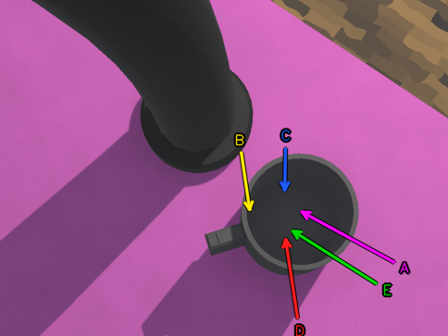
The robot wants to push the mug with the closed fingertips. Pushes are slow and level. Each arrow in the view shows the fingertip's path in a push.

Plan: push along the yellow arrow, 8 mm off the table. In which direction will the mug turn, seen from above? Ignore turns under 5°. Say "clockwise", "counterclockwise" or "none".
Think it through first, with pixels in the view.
The push goes from (241, 152) to (249, 209).
In the view, it goes mostly down.
The center of mass is at (286, 222). Projected to the push's height, it's at (283, 226).
The push's line passes left of the center of mass.
Pushing down, left of the center of mass, turns it counterclockwise.
Answer: counterclockwise
